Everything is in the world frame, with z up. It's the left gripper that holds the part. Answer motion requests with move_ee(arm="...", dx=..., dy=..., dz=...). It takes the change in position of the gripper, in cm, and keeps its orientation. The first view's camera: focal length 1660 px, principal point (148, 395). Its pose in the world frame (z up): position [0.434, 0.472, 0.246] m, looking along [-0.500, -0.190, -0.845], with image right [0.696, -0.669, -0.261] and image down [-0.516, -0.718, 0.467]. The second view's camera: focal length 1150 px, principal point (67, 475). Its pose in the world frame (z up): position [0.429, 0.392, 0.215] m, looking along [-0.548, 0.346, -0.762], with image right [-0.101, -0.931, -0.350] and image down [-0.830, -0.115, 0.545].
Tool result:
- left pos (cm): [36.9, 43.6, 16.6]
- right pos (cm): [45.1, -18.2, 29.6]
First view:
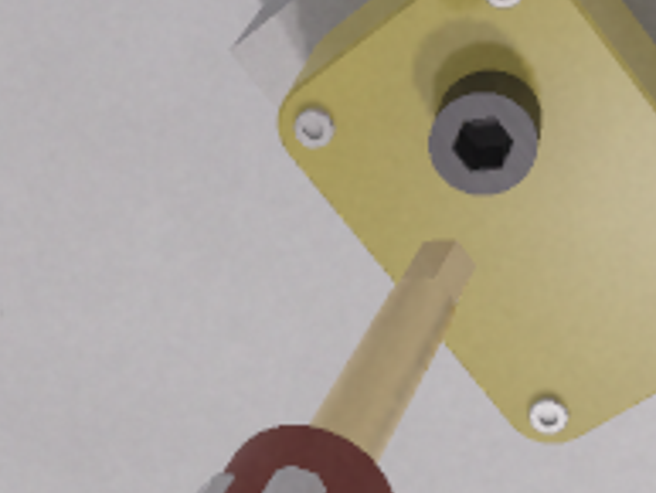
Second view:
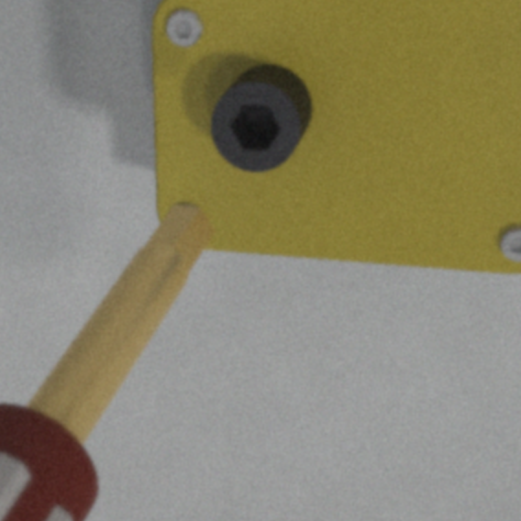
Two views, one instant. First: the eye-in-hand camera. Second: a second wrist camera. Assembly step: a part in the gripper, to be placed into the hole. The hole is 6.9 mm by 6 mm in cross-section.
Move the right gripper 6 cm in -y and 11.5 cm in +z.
move_ee(arm="right", dx=0.0, dy=-6.0, dz=11.5)

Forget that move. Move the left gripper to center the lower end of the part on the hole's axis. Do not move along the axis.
move_ee(arm="left", dx=0.1, dy=0.0, dz=0.0)
